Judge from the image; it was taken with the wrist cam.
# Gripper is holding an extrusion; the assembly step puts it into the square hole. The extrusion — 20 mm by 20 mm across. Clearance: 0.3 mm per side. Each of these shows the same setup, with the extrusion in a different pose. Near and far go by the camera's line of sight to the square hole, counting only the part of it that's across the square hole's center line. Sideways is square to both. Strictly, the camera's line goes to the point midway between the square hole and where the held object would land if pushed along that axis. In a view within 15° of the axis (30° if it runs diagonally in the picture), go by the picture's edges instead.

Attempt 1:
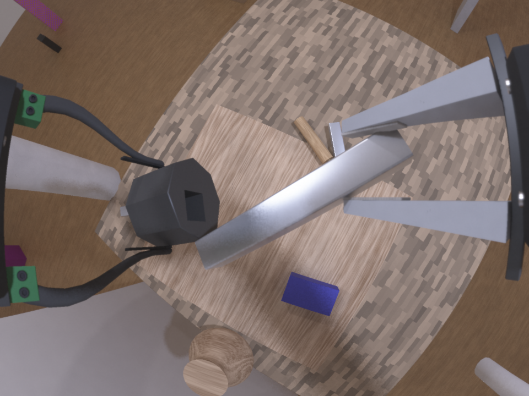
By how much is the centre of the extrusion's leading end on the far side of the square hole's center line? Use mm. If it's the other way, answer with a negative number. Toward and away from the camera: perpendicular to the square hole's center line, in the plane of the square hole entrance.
-2.2
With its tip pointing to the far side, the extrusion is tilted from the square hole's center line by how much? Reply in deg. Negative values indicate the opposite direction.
2
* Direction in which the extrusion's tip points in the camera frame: [-0.80, 0.49, 0.36]

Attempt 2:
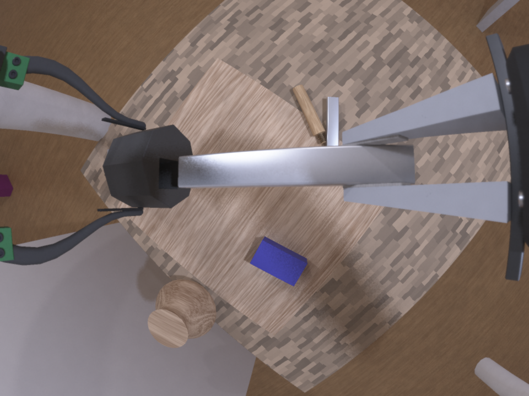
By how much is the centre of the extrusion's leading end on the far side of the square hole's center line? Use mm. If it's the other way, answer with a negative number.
0.0
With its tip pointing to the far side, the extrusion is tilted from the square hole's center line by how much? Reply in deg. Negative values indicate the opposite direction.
0
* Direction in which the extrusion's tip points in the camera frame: [-0.94, 0.00, 0.35]

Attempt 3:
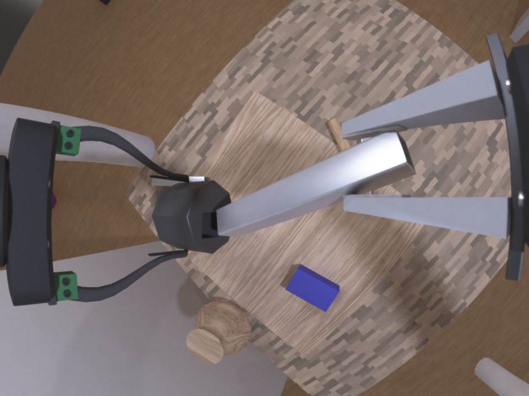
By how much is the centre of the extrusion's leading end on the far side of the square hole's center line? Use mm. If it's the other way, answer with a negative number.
-1.9
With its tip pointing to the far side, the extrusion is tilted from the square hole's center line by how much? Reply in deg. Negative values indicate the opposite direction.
15
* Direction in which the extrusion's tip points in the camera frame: [-0.71, 0.31, 0.64]

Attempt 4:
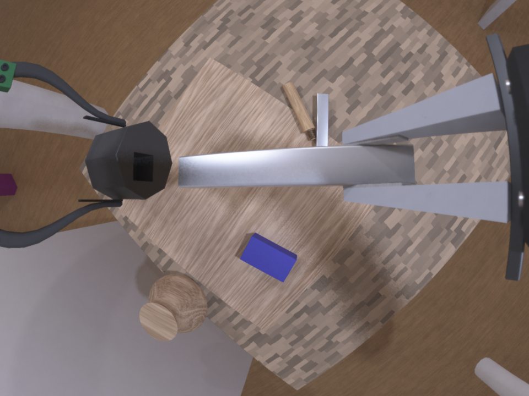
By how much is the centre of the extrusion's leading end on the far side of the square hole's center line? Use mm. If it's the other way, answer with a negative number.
2.2
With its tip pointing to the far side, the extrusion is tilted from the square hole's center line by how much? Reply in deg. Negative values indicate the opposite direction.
-1
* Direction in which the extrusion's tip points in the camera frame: [-0.94, 0.00, 0.35]

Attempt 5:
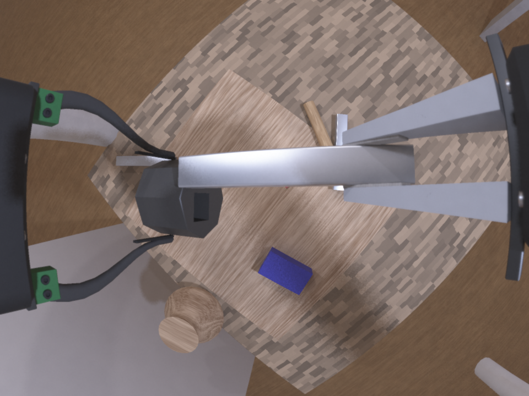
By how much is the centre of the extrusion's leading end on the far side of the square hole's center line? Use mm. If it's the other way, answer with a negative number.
-21.1
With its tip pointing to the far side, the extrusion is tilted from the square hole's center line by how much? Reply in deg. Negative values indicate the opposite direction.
1
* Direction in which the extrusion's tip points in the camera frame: [-0.94, 0.00, 0.35]

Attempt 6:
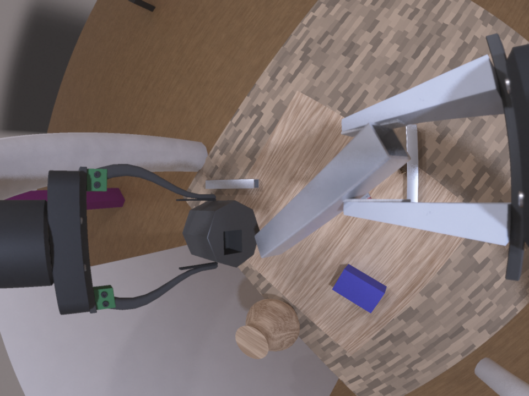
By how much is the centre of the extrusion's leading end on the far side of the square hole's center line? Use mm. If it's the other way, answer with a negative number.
10.7
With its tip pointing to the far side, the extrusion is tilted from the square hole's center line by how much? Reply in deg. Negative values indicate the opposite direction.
24
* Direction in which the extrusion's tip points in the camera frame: [-0.40, 0.47, 0.79]

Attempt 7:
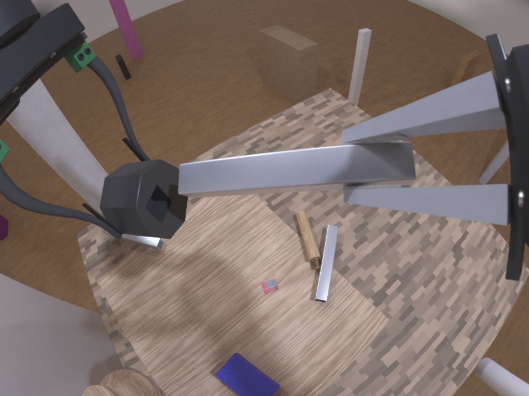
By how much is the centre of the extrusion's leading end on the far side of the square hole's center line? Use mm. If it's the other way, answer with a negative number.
-0.4
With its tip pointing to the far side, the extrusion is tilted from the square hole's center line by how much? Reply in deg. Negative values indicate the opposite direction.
0
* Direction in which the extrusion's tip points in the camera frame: [-0.93, 0.05, 0.35]

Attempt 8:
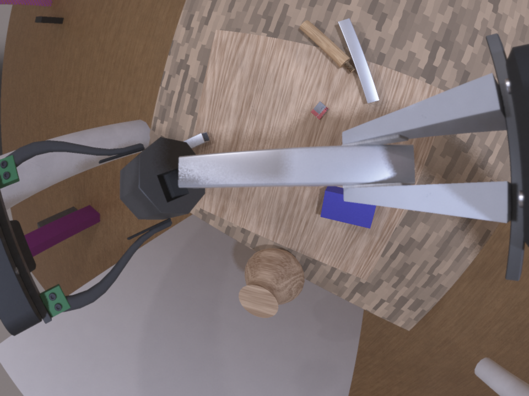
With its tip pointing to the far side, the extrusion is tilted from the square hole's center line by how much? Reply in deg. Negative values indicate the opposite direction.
-16
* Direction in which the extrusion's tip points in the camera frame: [-0.94, 0.00, 0.35]
